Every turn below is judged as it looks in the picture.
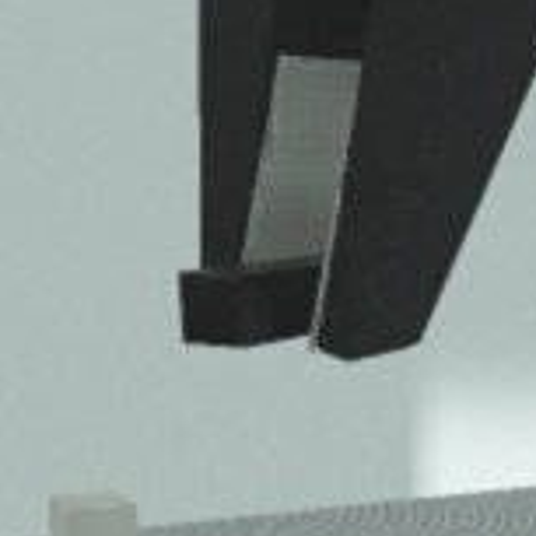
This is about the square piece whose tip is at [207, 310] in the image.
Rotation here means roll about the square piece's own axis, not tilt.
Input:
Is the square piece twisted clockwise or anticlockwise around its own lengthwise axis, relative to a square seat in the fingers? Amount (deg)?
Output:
anticlockwise, 16 degrees
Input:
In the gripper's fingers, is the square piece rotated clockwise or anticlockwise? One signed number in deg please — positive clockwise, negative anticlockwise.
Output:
-16
